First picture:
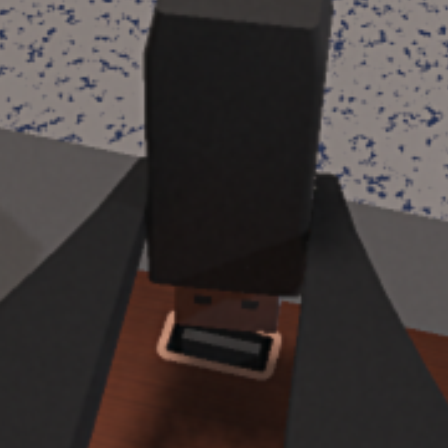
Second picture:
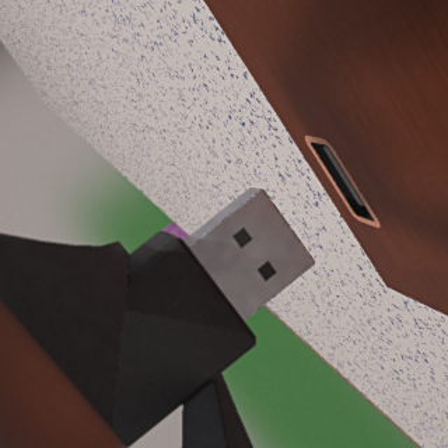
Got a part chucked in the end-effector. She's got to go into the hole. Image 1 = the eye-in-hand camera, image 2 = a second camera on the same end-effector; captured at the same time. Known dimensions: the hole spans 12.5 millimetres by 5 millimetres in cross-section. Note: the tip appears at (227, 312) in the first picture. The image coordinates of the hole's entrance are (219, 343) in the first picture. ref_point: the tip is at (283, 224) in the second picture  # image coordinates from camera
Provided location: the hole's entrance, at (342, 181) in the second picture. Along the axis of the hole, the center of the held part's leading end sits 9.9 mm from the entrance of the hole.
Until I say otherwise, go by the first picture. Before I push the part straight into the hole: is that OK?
Not yet. Roll the part 7 degrees clockwise, as seen from its tail end. Shift the part 1 mm left and 2 mm to the far side. Then guide it straight in.
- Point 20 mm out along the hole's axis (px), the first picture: (223, 246)
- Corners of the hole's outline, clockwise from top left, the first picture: (176, 315), (274, 336), (264, 373), (164, 351)
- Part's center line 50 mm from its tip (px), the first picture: (241, 14)
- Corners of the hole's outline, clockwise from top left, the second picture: (309, 141), (327, 144), (376, 222), (355, 215)
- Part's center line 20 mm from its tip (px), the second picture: (160, 323)
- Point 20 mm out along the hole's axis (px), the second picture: (221, 278)
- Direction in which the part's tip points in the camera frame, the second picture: [0.78, -0.62, 0.04]
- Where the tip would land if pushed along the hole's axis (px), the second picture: (344, 175)
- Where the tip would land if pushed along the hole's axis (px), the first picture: (226, 358)
